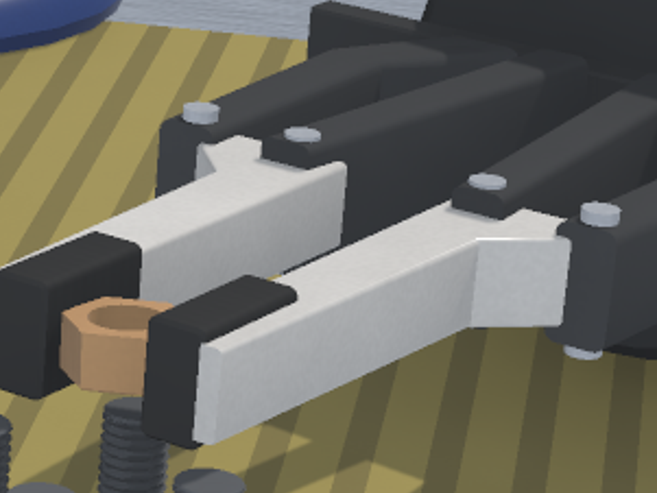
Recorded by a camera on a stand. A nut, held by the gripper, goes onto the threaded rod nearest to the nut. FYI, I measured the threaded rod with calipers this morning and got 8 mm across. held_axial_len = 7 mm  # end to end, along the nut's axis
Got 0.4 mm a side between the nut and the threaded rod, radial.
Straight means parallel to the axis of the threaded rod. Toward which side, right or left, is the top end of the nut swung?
left
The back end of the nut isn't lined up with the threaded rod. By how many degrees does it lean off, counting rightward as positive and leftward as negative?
-2°
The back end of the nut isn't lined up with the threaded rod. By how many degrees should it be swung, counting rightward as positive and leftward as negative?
+2°
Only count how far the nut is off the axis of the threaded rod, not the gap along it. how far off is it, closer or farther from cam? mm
closer, 4 mm
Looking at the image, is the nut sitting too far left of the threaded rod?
Yes
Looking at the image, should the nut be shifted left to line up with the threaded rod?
No
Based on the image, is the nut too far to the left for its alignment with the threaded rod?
Yes
